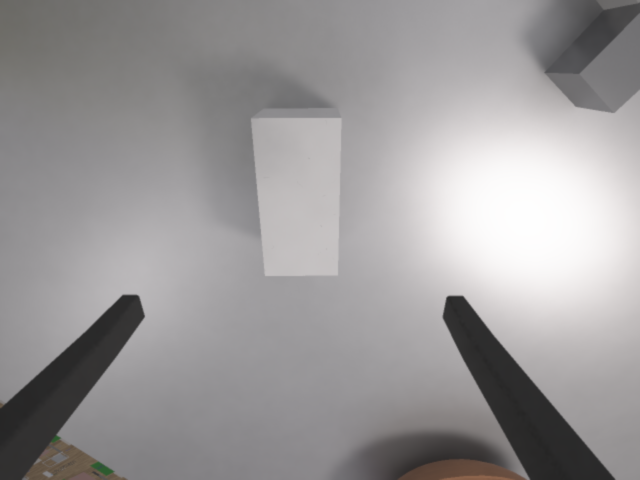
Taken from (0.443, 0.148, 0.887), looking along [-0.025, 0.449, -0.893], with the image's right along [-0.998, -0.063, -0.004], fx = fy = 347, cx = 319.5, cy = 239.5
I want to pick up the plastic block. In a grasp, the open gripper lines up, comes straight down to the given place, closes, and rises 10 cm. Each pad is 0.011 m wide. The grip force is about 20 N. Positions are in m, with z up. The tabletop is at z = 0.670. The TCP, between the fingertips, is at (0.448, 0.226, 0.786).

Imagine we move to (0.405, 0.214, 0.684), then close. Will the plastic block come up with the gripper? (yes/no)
no
